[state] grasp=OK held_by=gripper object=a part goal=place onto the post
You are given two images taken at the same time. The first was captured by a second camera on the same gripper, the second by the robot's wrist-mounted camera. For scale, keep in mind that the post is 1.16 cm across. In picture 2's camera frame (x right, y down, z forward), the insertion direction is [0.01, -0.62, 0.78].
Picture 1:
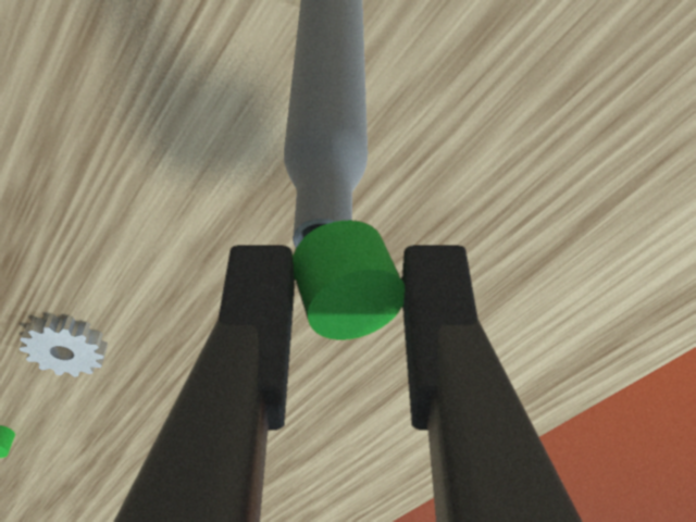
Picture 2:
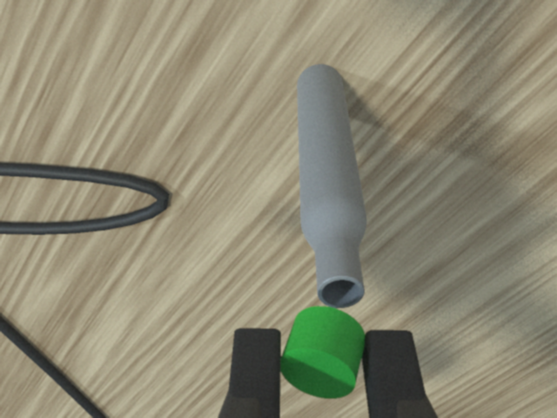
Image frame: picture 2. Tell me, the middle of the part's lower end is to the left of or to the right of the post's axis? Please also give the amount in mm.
Left, 3.5 mm
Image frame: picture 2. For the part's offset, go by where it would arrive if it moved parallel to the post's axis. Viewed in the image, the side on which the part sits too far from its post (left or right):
Left
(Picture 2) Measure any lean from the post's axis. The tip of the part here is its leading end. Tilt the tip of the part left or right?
Left
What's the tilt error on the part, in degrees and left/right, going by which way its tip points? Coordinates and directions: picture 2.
16° right
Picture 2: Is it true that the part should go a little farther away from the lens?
No
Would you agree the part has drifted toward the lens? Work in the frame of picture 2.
No
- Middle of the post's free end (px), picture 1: [322, 241]
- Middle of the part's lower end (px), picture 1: [337, 255]
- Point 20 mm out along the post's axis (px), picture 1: [319, 321]
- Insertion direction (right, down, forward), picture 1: [0.00, -0.71, 0.70]
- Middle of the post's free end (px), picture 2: [340, 293]
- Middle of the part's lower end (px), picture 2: [329, 330]
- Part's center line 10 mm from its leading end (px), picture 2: [319, 364]
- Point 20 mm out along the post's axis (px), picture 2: [348, 362]
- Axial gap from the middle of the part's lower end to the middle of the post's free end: 8.1 mm
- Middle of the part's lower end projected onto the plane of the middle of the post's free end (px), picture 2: [327, 304]
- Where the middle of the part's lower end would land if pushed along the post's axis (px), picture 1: [337, 225]
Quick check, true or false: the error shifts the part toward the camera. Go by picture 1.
True
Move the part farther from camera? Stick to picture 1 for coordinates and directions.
Yes
